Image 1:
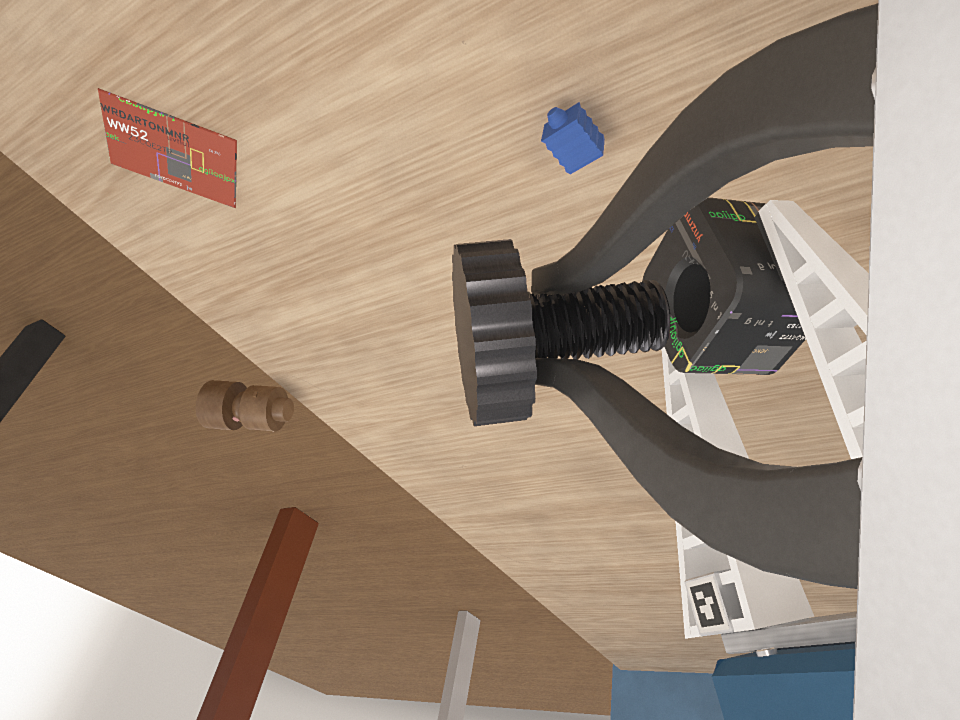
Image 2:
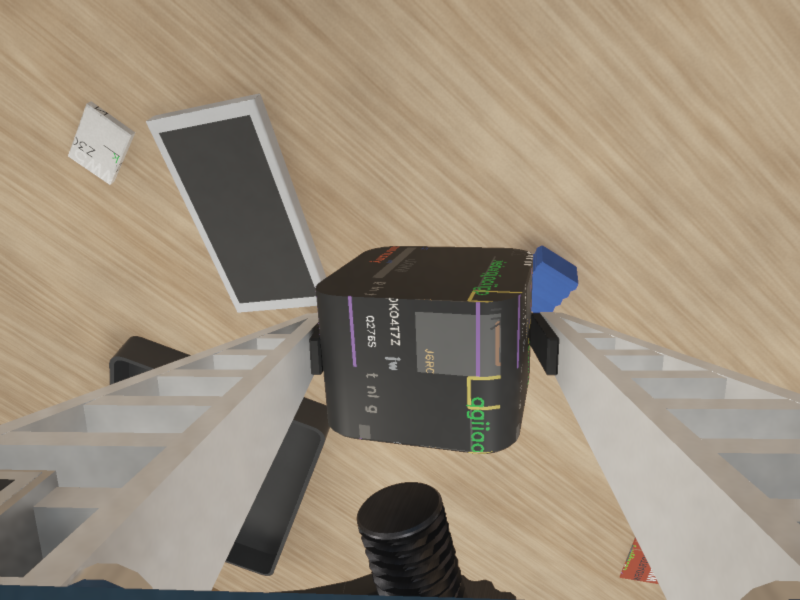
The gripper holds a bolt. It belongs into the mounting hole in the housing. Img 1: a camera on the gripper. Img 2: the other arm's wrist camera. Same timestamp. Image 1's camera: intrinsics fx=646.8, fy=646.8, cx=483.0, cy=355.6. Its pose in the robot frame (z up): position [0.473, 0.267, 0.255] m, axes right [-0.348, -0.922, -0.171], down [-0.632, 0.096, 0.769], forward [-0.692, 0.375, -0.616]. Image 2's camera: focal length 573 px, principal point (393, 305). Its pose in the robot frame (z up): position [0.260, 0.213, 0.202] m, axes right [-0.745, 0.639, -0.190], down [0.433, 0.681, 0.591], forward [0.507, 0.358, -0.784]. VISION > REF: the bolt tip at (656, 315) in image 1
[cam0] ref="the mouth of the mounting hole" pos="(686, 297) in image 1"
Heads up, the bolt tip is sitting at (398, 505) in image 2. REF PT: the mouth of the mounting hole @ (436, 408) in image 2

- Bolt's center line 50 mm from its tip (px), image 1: (475, 334)
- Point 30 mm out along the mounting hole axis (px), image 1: (593, 292)
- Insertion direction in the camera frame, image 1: [0.96, 0.03, 0.26]
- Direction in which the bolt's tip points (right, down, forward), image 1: [0.99, -0.11, 0.12]
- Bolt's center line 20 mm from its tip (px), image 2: (418, 581)
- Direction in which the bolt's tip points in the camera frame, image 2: [-0.23, -0.94, -0.24]
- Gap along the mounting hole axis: 1.73 cm
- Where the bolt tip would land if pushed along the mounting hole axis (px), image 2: (394, 436)
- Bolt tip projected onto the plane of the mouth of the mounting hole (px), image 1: (712, 317)
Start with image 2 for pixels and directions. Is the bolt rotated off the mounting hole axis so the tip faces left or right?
Left
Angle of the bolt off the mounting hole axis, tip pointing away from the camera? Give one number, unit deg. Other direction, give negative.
4
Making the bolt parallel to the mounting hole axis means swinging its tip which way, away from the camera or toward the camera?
Toward
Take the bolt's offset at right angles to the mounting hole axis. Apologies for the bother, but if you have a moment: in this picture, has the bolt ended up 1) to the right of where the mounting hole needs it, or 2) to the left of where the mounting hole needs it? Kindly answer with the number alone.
2
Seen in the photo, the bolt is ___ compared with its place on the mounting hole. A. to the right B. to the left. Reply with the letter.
B
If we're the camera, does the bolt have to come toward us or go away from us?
away from us
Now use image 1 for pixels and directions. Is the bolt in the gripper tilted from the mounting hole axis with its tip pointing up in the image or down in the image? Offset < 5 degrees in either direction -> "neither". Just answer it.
Up
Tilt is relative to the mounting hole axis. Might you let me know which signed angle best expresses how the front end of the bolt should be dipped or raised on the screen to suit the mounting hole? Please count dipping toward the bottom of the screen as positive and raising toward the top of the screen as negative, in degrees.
+9°
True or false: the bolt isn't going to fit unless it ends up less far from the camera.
False
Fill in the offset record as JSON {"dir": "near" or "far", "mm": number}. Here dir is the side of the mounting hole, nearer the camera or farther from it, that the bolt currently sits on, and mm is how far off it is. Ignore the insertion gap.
{"dir": "near", "mm": 13.9}
